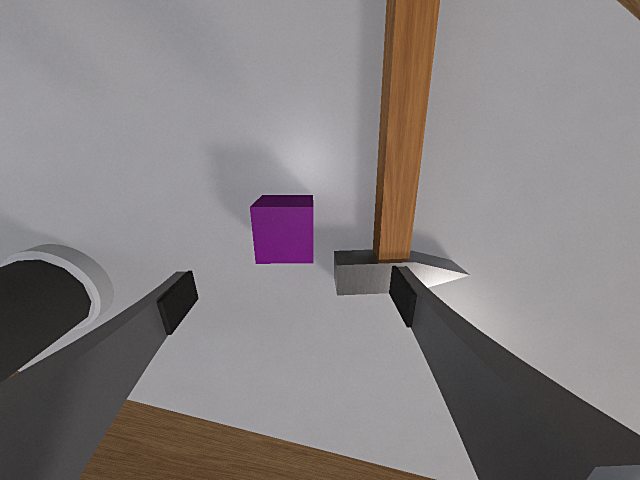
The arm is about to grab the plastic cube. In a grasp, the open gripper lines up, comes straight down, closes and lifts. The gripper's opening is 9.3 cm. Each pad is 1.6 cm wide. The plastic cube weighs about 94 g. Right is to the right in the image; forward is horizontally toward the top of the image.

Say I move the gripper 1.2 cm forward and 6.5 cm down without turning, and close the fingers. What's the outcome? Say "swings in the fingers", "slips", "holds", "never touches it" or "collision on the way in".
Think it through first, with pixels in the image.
Open fingertips: (234, 220) and (363, 217)
Their height above the table: 5.6 cm
Way in: clear.
Between the pads: nothing. They close 0.9 cm short of it.
Answer: never touches it

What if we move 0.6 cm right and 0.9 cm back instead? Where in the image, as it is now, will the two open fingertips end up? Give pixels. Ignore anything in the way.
(212, 300) and (400, 295)

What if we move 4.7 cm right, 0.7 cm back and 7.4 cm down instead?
(301, 240) and (418, 237)

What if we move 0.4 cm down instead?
(200, 279) and (387, 275)

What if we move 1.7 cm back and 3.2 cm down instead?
(224, 279) and (371, 276)
